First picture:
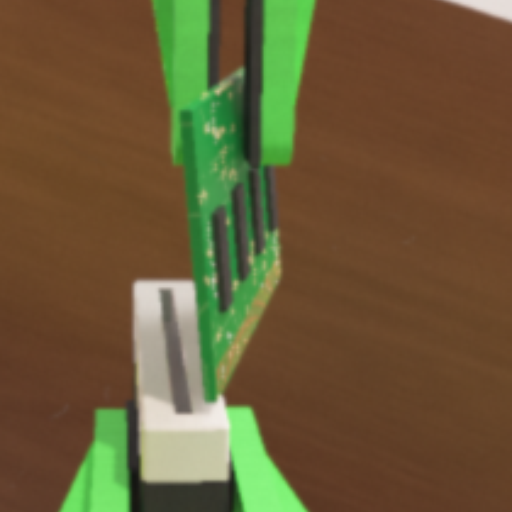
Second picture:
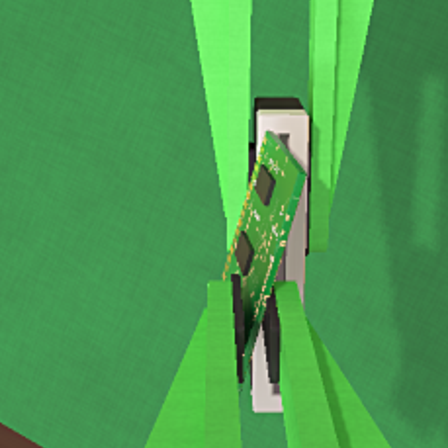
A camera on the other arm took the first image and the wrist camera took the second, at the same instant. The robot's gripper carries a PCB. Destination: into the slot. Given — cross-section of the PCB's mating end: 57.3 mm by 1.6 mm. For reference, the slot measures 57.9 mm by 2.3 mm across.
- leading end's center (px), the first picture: (248, 330)
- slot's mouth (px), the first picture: (173, 340)
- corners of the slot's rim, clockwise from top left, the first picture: (158, 288), (171, 288), (193, 413), (175, 413)
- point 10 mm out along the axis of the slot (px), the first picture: (173, 275)
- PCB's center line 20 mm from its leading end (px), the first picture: (237, 196)
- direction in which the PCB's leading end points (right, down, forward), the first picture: [0.09, 0.98, 0.17]
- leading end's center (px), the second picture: (230, 258)
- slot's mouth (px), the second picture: (280, 267)
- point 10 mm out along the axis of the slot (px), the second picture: (284, 283)
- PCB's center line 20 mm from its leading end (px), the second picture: (243, 292)
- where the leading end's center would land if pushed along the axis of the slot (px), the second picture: (230, 255)
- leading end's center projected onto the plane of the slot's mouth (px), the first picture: (248, 346)
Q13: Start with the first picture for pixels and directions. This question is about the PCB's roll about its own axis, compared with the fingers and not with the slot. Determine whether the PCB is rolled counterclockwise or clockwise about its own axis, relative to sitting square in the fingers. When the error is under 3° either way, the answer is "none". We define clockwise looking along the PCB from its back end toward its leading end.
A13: clockwise
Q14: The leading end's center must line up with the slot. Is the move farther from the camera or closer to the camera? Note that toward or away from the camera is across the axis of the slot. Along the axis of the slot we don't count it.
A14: farther
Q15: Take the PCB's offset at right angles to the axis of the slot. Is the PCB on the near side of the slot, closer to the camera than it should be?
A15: Yes
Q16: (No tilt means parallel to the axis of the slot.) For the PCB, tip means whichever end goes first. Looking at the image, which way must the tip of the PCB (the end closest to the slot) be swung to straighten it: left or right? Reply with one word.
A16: left
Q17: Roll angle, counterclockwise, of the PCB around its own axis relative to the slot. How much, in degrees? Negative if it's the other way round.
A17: -15.5
